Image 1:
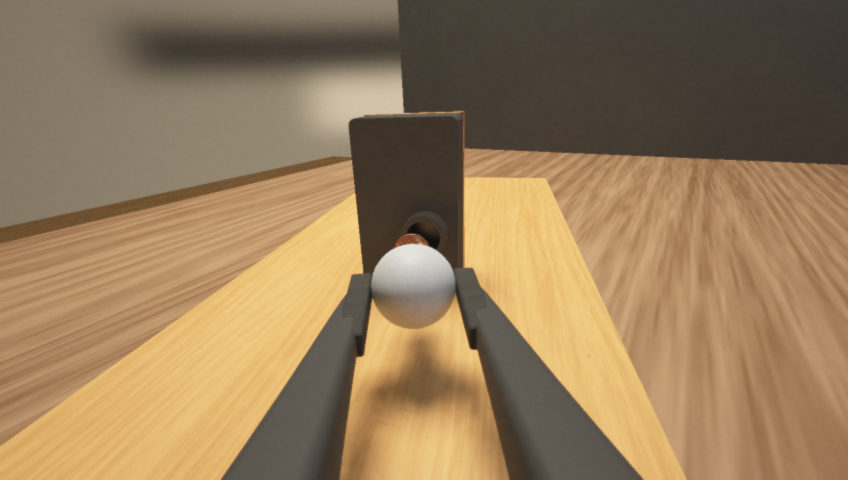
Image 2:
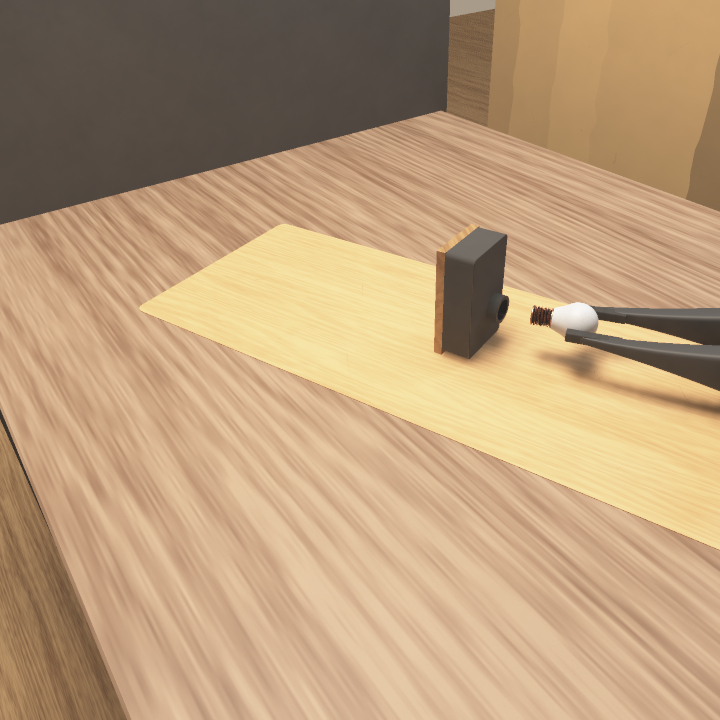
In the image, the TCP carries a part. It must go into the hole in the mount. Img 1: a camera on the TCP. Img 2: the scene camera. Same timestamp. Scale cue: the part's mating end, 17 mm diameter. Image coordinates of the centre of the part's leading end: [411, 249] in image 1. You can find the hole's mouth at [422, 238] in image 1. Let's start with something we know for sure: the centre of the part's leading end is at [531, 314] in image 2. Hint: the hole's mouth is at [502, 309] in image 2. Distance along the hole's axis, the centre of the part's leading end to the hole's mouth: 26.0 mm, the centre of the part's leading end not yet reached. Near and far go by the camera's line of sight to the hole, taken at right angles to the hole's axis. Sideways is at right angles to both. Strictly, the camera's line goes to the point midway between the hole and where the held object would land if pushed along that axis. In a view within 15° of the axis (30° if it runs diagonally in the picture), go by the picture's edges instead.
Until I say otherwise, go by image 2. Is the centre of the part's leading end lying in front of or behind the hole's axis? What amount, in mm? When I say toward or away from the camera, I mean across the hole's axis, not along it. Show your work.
Image 2: leading end at [531, 314], hole at [502, 309]
Image 1: leading end at [411, 249], hole at [422, 238]
Let g be the gap along the axis, d the offset away from image 2's camera, and s the offset downward in image 2
s ≈ -3.1 mm
In image 2 it looks 23.7 mm out along the axis: 0.94 g + 0.34 d = 23.7
In image 1 it looks -1.9 mm across the axis (right is positive): 1.0 d - 0.08 s = -1.9
Solving: g = 26.0 mm, d = -2.1 mm
Final answer: 2.1 mm in front

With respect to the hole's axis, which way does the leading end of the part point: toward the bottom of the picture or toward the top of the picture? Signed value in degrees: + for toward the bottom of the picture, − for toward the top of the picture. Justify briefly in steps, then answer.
Leading end at [531, 314]
50 mm back along its center line: [594, 325]
If it were straight, that would be at [590, 332]
The difference has a component of 8.3 px toward the top of the picture
At about 1.27 px/mm, that's 8.3 / 1.27 = 6.5 mm
Its tail end leans asin(6.5 / 50) = 7° that way, so its leading end points toward the bottom of the picture
Final answer: 7

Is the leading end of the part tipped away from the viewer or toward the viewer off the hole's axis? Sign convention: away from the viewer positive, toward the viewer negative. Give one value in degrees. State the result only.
-12
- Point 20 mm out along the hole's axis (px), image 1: [414, 252]
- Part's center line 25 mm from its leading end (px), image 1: [412, 272]
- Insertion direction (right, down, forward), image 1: [0.19, -0.35, 0.92]
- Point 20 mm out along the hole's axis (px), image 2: [524, 316]
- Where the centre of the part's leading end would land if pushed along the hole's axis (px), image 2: [503, 306]
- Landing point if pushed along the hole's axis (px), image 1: [422, 231]
